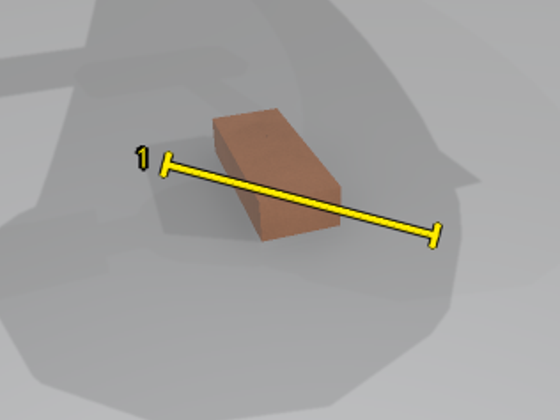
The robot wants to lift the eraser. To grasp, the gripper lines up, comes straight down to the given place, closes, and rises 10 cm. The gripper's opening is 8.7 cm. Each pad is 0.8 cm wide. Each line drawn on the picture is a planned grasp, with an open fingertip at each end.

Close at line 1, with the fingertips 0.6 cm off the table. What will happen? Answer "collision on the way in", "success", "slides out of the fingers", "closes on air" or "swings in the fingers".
success
